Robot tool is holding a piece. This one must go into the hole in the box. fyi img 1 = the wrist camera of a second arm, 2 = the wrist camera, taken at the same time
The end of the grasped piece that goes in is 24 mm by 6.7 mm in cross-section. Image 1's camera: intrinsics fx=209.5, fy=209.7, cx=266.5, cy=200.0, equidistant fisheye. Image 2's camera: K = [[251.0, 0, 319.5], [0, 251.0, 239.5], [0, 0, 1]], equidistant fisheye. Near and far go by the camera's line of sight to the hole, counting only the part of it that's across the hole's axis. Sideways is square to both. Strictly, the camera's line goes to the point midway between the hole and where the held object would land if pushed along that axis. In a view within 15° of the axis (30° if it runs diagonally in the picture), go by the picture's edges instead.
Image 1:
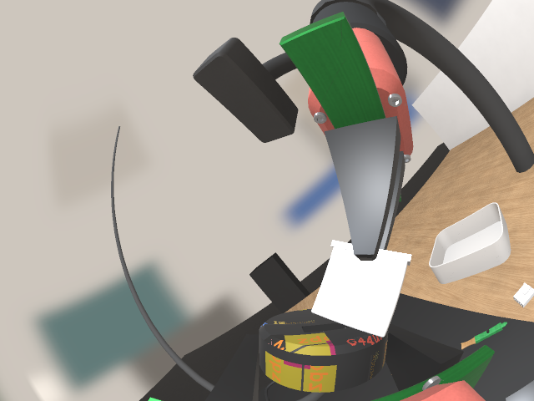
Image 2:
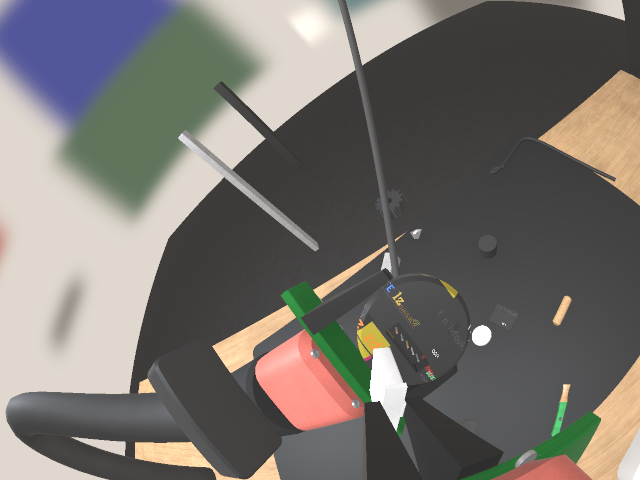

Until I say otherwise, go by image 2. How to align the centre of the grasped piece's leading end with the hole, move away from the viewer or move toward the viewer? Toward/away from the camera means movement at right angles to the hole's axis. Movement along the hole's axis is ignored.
Toward

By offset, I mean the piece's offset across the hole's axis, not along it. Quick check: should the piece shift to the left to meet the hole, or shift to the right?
It should shift to the right.

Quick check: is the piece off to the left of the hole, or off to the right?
It's off to the left.

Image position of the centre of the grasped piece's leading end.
[379, 370]

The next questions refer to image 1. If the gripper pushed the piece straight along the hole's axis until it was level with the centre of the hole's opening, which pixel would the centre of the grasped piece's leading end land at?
[347, 339]

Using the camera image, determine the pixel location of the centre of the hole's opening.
[335, 326]

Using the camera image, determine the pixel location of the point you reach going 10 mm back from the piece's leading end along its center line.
[359, 293]

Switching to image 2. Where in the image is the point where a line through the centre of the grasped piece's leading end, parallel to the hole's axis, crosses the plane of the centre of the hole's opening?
[380, 365]

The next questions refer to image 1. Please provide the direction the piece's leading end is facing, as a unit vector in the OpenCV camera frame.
[-0.35, 0.90, -0.26]

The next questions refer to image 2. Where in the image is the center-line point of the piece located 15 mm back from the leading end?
[386, 395]

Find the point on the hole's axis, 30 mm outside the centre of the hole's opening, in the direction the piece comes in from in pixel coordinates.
[414, 381]

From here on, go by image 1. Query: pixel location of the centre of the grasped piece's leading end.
[348, 324]

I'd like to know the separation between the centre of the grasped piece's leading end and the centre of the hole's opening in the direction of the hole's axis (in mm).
5.3 mm

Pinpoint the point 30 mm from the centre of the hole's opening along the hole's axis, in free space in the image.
[335, 246]

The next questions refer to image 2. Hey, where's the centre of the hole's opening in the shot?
[408, 348]

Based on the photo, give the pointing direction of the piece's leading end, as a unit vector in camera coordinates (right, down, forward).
[0.02, -0.20, 0.98]

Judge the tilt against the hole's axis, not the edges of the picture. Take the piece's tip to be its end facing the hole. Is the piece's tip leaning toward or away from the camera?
It's leaning toward the camera.

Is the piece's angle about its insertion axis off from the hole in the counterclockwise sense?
No.

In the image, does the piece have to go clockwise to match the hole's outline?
No.

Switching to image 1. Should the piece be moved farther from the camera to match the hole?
Yes

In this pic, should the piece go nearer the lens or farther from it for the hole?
Farther

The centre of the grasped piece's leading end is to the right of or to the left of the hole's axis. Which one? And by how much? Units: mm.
Right, 4.1 mm

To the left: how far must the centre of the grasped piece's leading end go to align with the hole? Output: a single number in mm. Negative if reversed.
4.1
